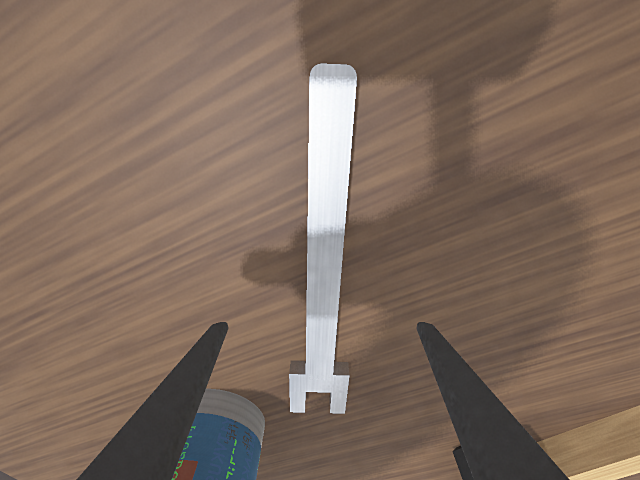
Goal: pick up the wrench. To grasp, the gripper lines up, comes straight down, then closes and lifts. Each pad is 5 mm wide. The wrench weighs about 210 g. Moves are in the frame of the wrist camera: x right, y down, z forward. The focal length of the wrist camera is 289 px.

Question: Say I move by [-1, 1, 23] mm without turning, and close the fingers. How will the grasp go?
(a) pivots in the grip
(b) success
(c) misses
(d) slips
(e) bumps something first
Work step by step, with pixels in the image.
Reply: Open fingertips: [242, 313] and [398, 313]
Their height above the table: 12 mm
Way in: clear.
Between the pads: nothing. They close 3 mm short of it.
Answer: c
